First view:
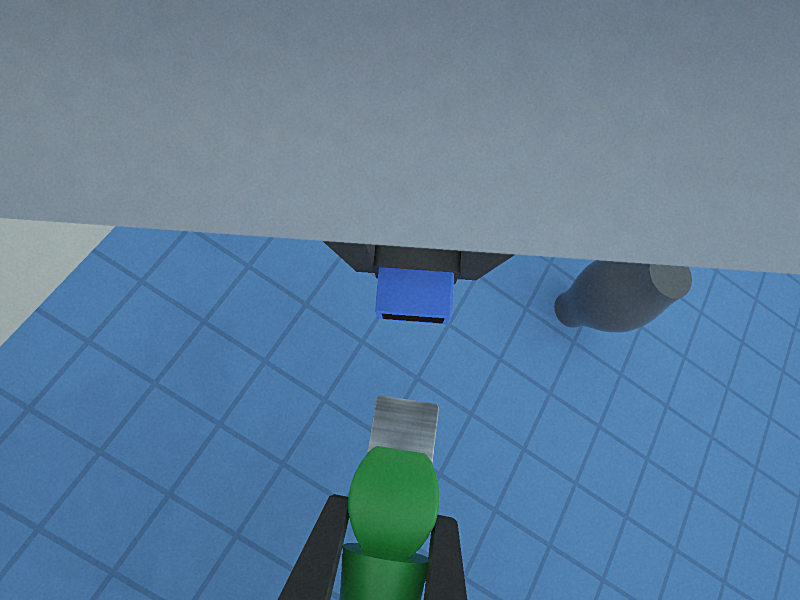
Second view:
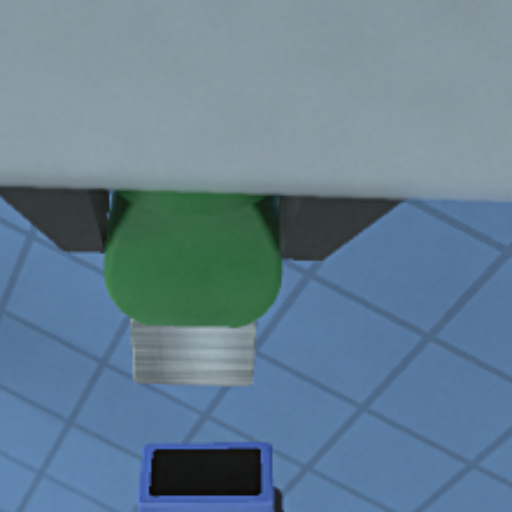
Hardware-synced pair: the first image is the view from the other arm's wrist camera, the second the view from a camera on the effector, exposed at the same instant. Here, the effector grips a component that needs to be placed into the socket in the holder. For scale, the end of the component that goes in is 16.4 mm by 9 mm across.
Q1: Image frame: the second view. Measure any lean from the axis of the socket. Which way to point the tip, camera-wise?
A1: Toward the camera.
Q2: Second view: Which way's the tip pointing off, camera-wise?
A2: Away from the camera.
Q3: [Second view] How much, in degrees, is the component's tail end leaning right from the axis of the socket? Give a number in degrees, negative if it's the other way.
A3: +3
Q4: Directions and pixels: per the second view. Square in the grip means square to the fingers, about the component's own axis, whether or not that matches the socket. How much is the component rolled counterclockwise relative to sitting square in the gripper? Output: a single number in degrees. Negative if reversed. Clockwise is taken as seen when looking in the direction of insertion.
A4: 0
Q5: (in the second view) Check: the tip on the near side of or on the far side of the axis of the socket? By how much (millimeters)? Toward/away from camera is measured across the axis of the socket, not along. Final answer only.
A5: 0.4 mm to the far side
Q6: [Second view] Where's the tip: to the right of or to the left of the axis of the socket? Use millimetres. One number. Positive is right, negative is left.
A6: -0.3
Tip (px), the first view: [407, 401]
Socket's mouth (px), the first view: [412, 318]
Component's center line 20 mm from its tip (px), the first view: [396, 481]
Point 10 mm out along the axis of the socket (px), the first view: [410, 355]
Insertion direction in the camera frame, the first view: [0.08, -0.98, 0.20]
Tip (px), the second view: [193, 361]
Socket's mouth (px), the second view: [205, 471]
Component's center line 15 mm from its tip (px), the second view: [193, 287]
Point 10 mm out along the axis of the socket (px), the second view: [201, 425]
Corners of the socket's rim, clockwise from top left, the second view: [152, 449], [260, 448], [262, 495], [148, 496]
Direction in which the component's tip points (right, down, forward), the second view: [0.04, 0.69, 0.72]
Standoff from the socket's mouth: 22.3 mm
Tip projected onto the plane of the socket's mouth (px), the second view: [203, 470]
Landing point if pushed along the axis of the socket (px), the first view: [413, 318]
